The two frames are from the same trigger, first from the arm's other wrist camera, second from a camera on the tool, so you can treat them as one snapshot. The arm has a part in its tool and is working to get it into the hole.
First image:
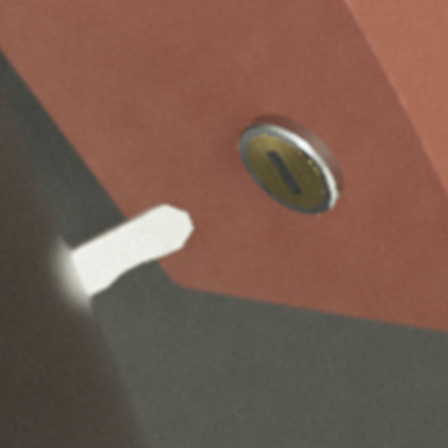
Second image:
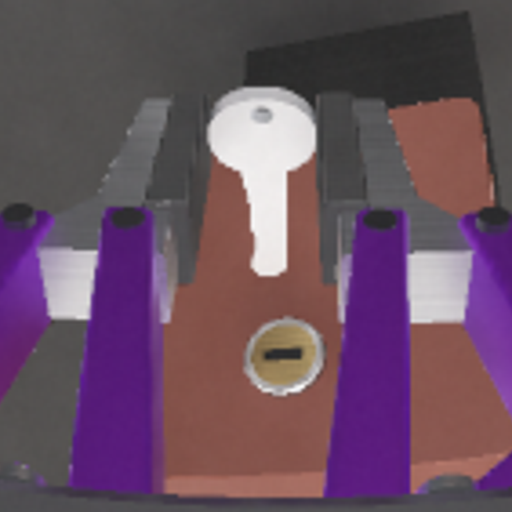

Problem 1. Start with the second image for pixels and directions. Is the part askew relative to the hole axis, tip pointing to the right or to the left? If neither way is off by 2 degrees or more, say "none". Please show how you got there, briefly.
Tip at (267, 272)
50 mm back along its center line: (261, 100)
If it were straight, that would be at (177, 134)
The difference has a component of 79.1 px to the right
At about 5.78 px/mm, that's 79.1 / 5.78 = 13.7 mm
Its back end leans asin(13.7 / 50) = 16° that way, so its tip points to the left
=> left
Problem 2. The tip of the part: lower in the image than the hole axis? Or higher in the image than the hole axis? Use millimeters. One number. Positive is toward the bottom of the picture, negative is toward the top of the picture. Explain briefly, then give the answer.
Tip at (267, 272), hole at (283, 354)
Gap along the axis ≈ 10.9 mm
Pushed straight in, it lands at (282, 294)
Its miss has a component of 60.2 px toward the top of the picture
Scale that way ≈ 4.17 px/mm
Offset = 60.2 / 4.17 = 14.4 mm
=> -14.4
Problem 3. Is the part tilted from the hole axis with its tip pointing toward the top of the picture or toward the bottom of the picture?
down
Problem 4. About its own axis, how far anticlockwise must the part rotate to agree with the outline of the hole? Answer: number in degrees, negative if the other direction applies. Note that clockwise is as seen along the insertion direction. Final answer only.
-2
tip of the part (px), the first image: (185, 220)
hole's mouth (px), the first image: (284, 172)
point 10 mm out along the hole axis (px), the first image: (246, 217)
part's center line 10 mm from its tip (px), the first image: (133, 248)
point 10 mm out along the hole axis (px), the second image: (268, 336)
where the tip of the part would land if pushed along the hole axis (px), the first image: (226, 175)
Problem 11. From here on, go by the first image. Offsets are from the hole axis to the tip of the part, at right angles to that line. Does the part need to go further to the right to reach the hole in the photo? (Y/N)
Y
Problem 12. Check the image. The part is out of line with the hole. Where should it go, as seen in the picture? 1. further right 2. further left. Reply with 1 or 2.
1
